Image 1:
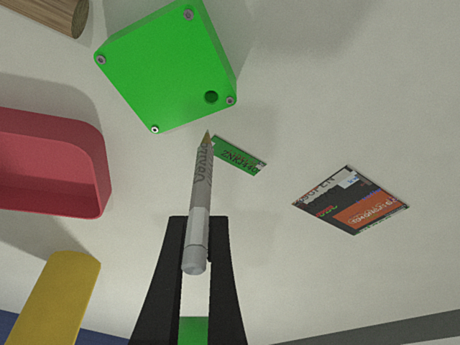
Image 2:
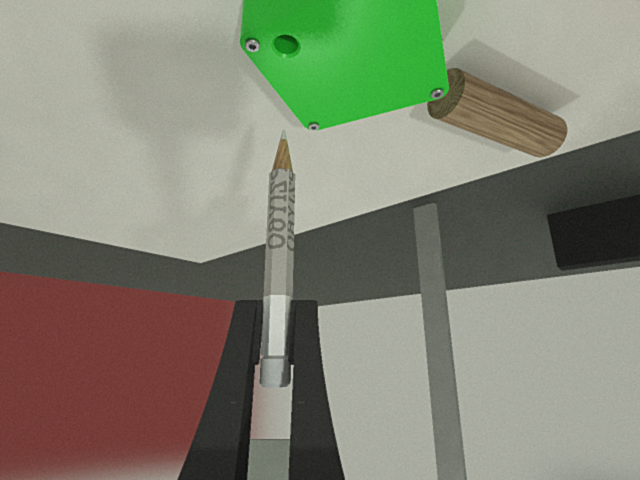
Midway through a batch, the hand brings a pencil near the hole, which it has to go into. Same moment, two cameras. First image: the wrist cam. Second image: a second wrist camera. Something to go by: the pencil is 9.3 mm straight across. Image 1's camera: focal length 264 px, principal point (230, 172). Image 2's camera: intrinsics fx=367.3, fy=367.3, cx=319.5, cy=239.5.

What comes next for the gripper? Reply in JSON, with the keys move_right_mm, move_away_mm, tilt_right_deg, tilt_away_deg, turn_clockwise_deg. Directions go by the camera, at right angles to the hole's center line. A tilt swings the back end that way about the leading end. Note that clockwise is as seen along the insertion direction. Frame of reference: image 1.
{"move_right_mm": 0.0, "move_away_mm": 0.1, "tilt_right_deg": 0, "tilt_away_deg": 0, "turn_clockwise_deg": 0}

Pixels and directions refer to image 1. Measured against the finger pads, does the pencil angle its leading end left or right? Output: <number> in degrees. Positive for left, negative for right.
0
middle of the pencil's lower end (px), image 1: (207, 129)
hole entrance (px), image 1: (211, 97)
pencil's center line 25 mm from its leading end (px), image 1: (204, 157)
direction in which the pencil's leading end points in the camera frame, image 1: [0.00, -0.71, 0.71]
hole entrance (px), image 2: (286, 46)
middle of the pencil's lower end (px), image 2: (283, 130)
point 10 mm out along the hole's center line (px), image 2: (285, 66)
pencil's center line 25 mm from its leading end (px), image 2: (281, 191)
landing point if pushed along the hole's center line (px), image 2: (286, 47)
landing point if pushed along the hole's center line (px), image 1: (211, 97)

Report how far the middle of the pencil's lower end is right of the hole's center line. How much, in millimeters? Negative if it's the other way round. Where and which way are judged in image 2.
0

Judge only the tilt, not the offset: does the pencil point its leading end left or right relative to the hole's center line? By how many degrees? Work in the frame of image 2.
0 degrees
